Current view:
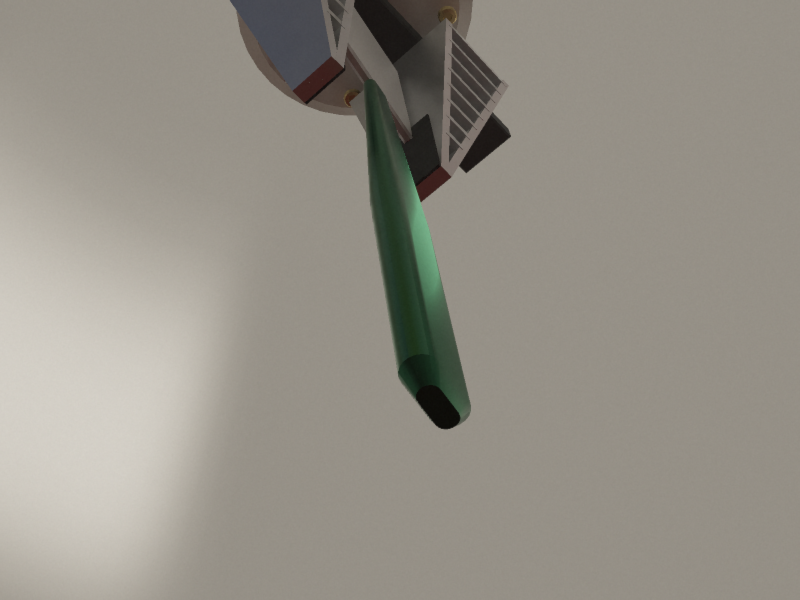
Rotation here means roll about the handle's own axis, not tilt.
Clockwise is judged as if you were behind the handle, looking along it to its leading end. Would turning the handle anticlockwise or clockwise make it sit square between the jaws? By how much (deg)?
Clockwise, 10°
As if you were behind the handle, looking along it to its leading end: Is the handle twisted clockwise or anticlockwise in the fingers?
Anticlockwise
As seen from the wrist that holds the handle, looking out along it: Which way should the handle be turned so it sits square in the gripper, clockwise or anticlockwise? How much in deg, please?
Clockwise, 10°
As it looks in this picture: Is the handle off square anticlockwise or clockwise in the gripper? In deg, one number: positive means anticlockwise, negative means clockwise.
-10
